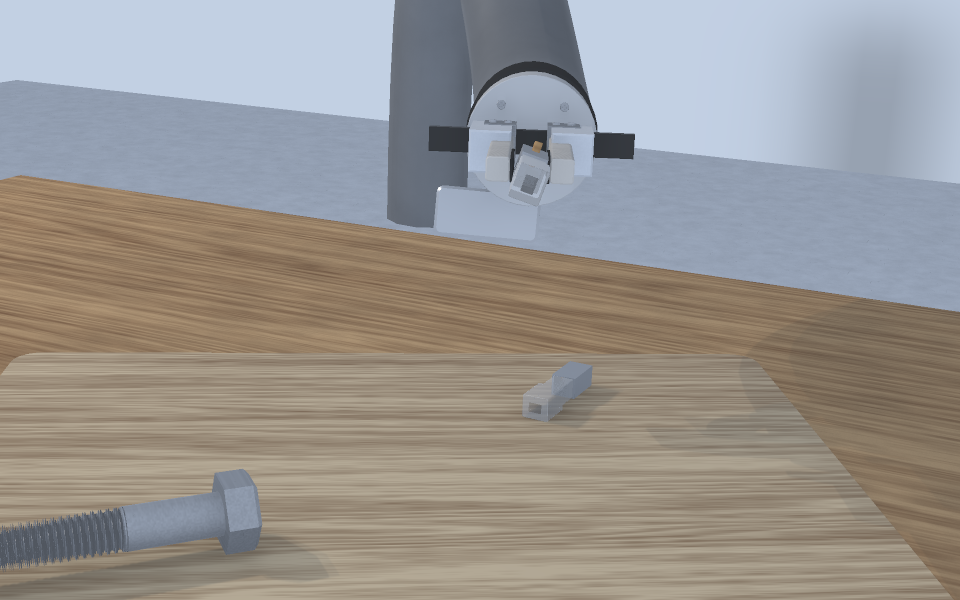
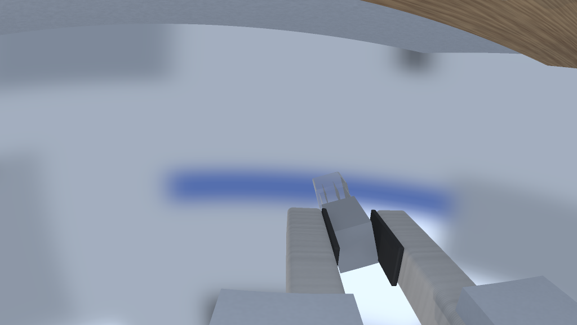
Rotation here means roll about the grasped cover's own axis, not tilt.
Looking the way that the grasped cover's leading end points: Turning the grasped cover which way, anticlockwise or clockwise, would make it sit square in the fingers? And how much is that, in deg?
clockwise, 17.8°
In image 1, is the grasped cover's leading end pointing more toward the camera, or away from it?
toward
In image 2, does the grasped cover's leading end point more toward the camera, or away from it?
away
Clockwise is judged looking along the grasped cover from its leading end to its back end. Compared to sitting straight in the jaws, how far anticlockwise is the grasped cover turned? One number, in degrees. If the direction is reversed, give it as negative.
-17.8
